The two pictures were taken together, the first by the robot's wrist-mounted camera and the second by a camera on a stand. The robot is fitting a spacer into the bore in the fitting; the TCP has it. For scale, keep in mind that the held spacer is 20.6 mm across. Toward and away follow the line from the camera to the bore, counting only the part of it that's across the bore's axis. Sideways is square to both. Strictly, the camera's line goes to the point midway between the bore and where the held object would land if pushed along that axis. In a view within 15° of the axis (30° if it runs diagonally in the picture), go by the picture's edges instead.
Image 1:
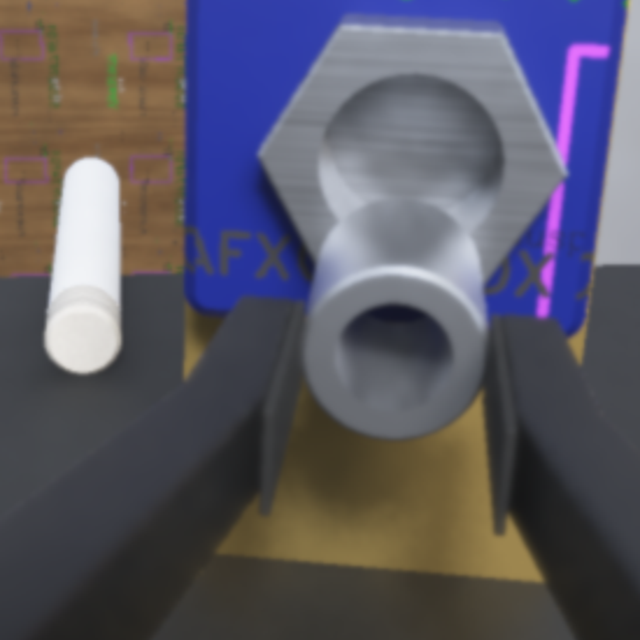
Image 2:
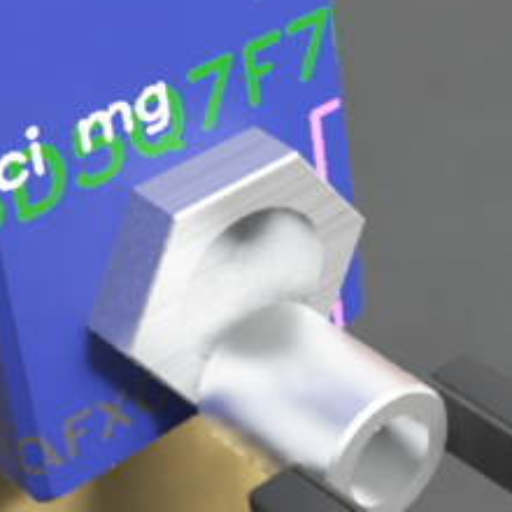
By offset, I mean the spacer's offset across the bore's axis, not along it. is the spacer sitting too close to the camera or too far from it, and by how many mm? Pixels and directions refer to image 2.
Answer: too far from the camera, 12 mm

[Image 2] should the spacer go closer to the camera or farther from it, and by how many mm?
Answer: closer to the camera, 12 mm

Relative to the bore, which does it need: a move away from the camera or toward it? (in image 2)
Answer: toward

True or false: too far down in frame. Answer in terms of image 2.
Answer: True
